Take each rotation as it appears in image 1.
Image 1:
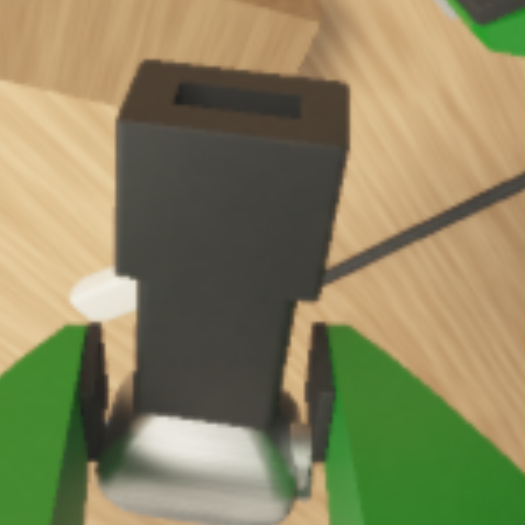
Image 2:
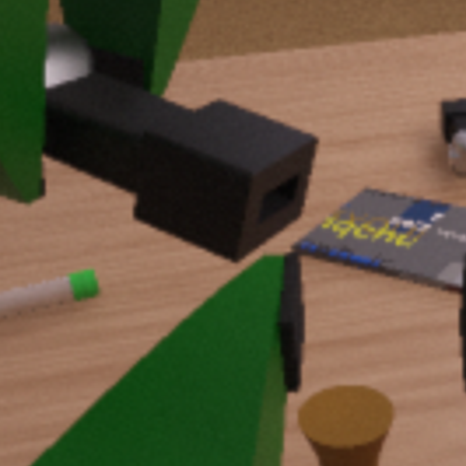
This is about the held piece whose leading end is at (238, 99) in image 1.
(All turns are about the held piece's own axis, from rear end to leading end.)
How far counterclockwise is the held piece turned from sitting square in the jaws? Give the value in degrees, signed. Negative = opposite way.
-7

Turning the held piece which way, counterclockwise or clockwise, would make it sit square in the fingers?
counterclockwise
